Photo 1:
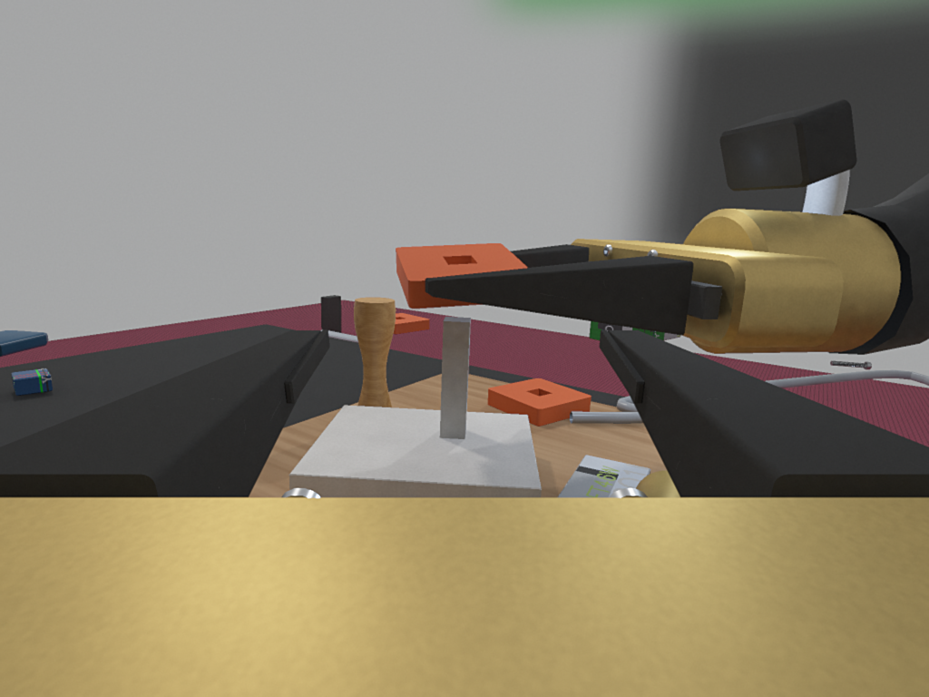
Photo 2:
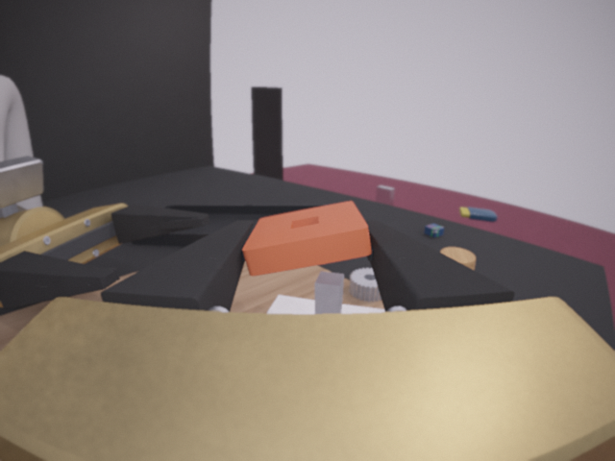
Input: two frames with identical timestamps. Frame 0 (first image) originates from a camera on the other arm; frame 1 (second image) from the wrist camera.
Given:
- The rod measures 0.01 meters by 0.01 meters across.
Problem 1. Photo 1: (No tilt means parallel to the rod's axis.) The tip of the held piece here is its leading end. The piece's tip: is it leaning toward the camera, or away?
away
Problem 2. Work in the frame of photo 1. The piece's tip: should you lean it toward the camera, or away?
toward
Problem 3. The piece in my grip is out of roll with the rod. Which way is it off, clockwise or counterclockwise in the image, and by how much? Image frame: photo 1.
Counterclockwise, by 15°.
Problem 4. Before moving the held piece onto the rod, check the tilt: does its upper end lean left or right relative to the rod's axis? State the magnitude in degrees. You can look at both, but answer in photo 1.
2° left
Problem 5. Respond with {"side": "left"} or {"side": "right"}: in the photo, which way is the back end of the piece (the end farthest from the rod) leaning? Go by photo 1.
{"side": "left"}
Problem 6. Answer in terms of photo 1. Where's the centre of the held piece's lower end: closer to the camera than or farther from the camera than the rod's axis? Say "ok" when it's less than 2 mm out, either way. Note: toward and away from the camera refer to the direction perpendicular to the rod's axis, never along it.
Closer
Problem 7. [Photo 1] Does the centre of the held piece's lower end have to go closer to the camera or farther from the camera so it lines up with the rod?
Farther
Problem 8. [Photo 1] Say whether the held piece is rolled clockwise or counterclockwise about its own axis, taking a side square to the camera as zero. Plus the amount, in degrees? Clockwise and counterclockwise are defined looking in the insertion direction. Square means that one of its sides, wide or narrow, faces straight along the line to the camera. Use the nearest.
12° counterclockwise
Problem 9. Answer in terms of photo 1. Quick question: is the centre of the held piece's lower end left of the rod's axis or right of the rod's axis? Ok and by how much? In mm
0.4 mm right
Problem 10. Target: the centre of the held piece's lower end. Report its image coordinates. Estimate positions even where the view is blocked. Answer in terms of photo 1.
(459, 285)
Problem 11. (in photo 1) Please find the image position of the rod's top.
(457, 319)
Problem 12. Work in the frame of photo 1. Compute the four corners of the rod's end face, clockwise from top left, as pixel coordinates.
(445, 316), (470, 317), (469, 322), (443, 321)
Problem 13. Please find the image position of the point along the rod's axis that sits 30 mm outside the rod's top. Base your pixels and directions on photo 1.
(460, 239)
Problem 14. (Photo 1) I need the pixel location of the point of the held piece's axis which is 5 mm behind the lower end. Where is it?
(459, 272)
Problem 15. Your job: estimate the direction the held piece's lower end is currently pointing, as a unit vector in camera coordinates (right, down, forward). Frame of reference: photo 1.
[-0.01, 0.91, 0.42]
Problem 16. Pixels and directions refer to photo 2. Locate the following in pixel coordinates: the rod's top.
(329, 278)
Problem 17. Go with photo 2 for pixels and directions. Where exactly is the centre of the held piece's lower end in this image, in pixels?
(309, 245)
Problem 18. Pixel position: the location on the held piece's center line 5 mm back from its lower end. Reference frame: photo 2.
(307, 233)
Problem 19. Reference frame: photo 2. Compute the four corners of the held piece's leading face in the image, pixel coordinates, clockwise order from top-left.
(265, 238), (355, 221), (372, 255), (248, 277)
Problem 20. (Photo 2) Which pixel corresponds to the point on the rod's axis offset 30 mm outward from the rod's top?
(332, 206)
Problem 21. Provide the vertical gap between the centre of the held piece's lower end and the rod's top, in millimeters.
13.9
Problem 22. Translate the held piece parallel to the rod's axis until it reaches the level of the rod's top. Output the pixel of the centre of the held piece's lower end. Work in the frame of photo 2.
(309, 276)
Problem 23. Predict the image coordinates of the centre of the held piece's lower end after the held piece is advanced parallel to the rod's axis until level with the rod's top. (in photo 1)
(458, 323)
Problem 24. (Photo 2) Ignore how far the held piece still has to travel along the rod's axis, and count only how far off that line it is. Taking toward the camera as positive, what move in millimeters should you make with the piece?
1.0 mm
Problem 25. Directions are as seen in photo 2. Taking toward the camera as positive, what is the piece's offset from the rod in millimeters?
-1.0 mm
